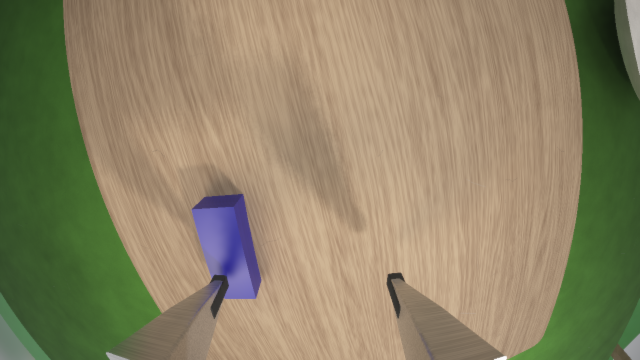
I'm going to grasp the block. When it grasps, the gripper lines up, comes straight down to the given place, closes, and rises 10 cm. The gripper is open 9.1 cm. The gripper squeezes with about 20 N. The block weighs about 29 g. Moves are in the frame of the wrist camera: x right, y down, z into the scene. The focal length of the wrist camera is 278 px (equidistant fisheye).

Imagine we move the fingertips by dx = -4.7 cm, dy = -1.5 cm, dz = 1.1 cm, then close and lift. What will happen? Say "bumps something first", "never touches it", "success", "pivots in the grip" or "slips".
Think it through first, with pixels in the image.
Open fingertips: (166, 246) and (304, 250)
Their height above the table: 1.0 cm
Way in: clear.
The fingers overlap it by 1.0 cm from their tips.
Width at the pads: 2.5 cm
Once gripped, the pads press on it head-on.
Weight: about 29 g
Center of mass: (229, 249), 0.0 cm horizontally from the middle of where it's gripped
The pads can hold that.
Answer: success
